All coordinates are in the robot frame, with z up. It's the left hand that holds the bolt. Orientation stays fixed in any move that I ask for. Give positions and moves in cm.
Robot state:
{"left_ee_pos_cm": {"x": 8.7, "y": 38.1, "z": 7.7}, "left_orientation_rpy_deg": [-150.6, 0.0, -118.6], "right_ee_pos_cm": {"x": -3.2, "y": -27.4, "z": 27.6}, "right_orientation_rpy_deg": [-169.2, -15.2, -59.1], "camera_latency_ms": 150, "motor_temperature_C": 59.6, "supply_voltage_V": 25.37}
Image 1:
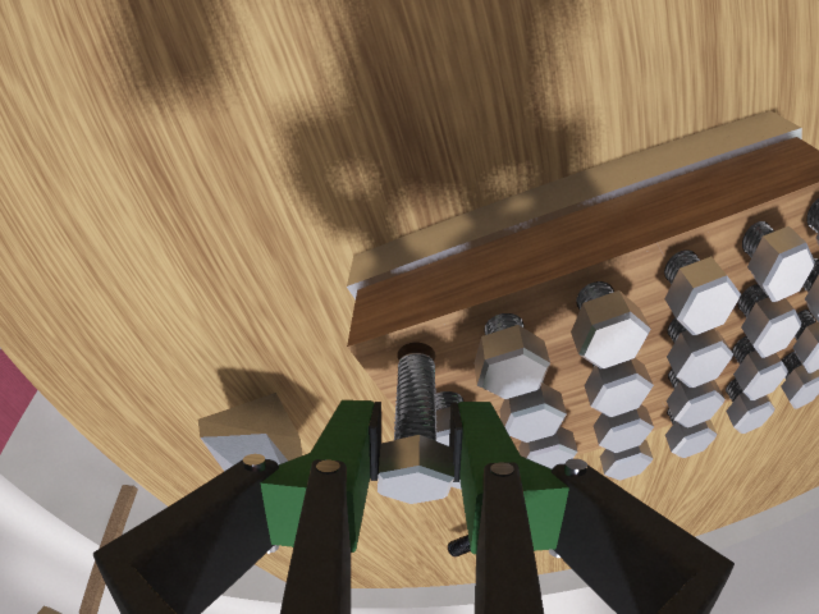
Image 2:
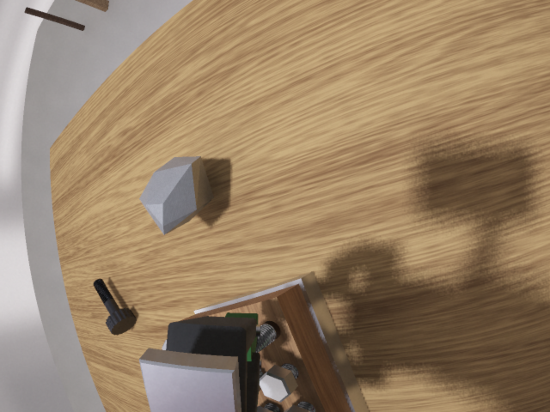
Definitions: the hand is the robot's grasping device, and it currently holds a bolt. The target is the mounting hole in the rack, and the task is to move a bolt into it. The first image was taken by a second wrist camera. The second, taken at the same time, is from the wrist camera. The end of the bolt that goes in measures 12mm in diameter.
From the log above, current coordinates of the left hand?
{"x": 8.7, "y": 38.1, "z": 7.7}
